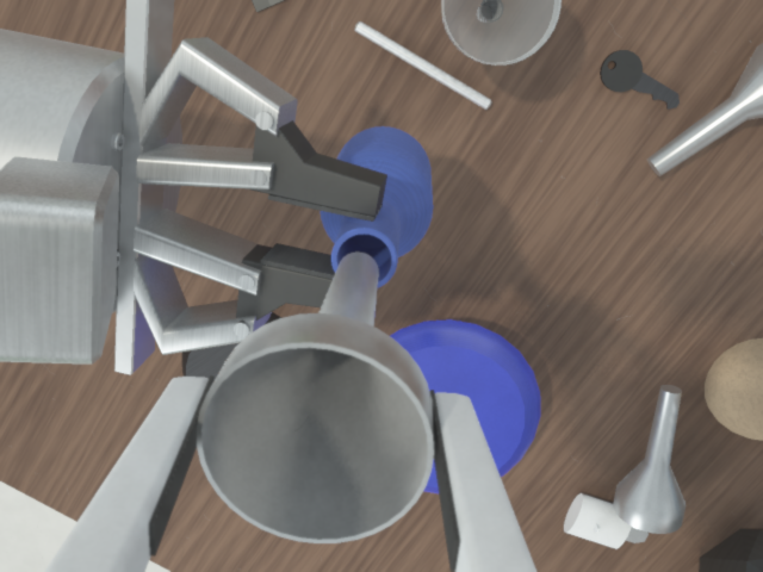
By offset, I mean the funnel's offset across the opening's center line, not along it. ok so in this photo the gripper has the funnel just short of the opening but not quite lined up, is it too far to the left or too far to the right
too far to the left
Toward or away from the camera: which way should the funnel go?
Away from the camera
